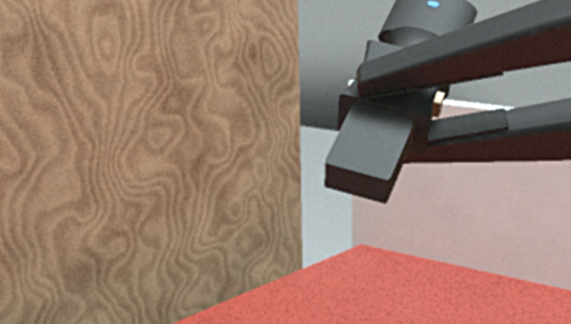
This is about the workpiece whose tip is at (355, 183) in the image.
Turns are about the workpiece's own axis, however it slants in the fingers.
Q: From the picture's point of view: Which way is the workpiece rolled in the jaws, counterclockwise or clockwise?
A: Clockwise
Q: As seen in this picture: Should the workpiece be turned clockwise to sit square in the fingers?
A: No
